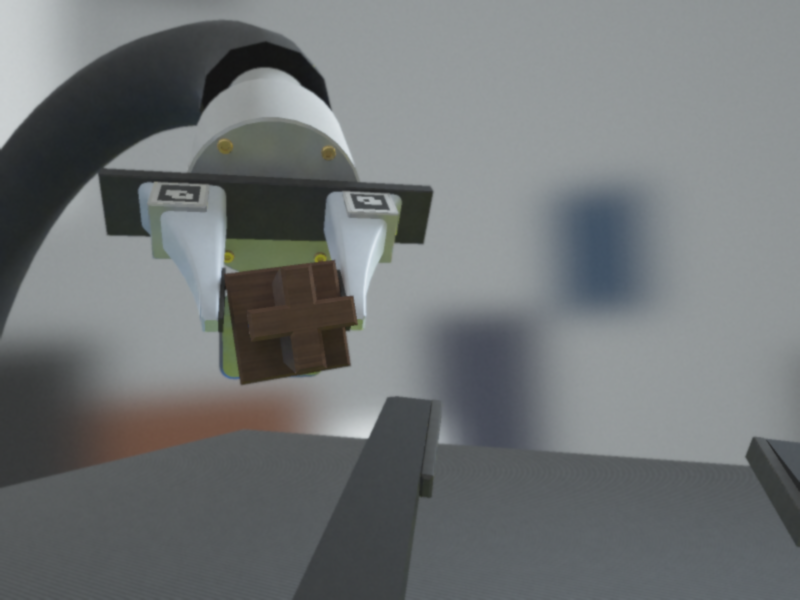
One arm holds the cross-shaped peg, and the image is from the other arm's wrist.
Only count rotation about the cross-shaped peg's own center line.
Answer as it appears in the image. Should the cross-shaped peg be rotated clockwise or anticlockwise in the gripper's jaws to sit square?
clockwise
